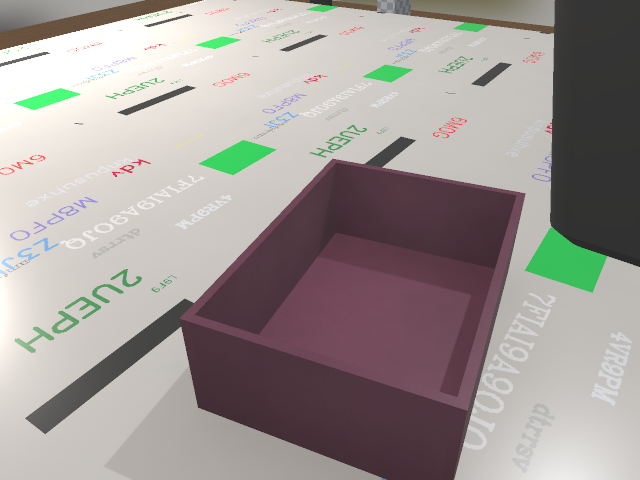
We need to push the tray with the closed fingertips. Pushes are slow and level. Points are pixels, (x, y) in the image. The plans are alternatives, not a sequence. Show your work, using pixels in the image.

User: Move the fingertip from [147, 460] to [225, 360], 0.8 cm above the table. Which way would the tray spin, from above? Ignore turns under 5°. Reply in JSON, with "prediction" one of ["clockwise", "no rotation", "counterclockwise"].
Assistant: Center of mass: [376, 302]
Looking along the push, its line passes 5.3 cm left of the center of mass.
Pushing on the left turns it clockwise.
Answer: {"prediction": "clockwise"}

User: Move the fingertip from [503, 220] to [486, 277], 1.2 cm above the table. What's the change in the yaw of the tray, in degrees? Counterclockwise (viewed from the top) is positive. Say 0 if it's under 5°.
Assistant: Center of mass: [376, 302]
Looking along the push, its line passes 4.5 cm left of the center of mass.
Pushing on the left turns it clockwise.
Answer: -12

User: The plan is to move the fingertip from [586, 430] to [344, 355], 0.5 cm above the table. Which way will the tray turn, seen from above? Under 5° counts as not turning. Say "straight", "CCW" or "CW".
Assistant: Center of mass: [376, 302]
Looking along the push, its line passes 2.7 cm left of the center of mass.
Pushing on the left turns it clockwise.
Answer: CW

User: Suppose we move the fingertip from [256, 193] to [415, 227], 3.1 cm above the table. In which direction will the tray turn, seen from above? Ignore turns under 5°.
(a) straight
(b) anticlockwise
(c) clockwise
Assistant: Center of mass: [376, 302]
Looking along the push, its line passes 5.2 cm left of the center of mass.
Pushing on the left turns it clockwise.
Answer: c
